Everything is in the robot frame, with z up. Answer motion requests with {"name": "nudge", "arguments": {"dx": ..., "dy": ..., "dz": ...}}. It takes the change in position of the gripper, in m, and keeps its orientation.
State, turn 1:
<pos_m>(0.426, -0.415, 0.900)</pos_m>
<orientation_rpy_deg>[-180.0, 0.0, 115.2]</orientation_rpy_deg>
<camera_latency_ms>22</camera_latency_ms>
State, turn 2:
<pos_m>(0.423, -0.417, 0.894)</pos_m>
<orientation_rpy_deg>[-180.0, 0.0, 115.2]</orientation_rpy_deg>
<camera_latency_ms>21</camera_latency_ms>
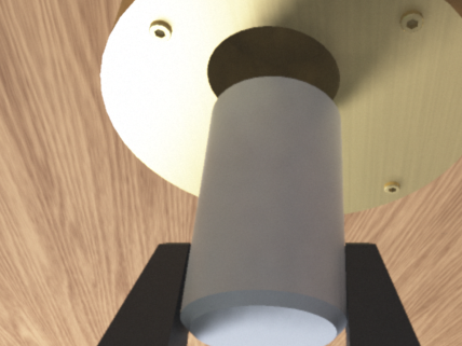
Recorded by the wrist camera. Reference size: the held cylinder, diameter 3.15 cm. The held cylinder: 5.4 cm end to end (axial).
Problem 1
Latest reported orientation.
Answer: [-180.0, 0.0, 115.2]
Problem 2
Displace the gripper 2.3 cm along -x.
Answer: {"name": "nudge", "arguments": {"dx": -0.023, "dy": 0.000, "dz": 0.000}}
